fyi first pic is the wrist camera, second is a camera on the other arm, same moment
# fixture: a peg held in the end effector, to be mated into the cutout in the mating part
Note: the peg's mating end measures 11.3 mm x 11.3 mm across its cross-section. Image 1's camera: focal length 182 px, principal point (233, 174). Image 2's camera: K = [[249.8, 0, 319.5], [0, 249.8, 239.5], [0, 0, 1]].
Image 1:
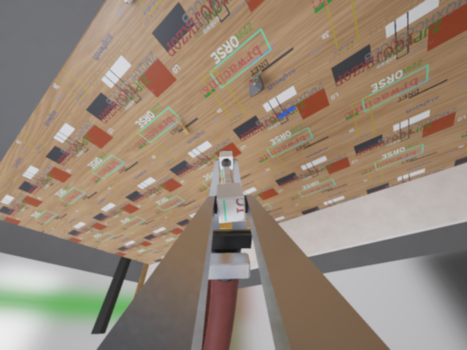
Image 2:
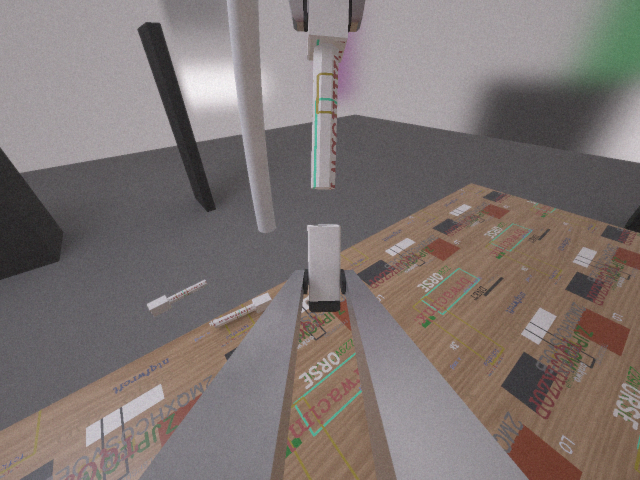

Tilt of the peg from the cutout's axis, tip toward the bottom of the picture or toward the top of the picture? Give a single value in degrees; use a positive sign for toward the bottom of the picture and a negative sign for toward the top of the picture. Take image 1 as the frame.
1.3

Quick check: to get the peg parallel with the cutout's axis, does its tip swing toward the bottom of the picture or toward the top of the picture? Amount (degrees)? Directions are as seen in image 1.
Up, 1.3°

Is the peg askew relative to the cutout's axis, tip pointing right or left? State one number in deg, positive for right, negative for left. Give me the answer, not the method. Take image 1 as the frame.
-1.9

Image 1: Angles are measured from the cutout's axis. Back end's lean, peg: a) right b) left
a

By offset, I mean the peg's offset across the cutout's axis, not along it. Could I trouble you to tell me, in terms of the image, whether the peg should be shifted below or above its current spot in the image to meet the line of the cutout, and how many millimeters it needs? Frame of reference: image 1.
Above, 4.8 mm

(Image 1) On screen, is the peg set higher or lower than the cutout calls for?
lower
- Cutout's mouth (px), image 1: (226, 163)
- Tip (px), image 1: (226, 171)
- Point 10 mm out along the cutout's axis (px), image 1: (226, 165)
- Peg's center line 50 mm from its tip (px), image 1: (228, 187)
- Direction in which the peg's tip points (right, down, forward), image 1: [-0.07, -0.29, 0.96]
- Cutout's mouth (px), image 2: (323, 225)
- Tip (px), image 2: (322, 188)
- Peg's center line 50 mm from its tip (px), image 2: (325, 80)
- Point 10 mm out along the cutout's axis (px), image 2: (323, 206)
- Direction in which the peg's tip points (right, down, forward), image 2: [-0.02, 1.00, 0.09]
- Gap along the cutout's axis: 18.6 mm
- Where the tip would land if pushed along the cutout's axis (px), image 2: (323, 226)
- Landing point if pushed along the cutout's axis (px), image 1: (226, 167)
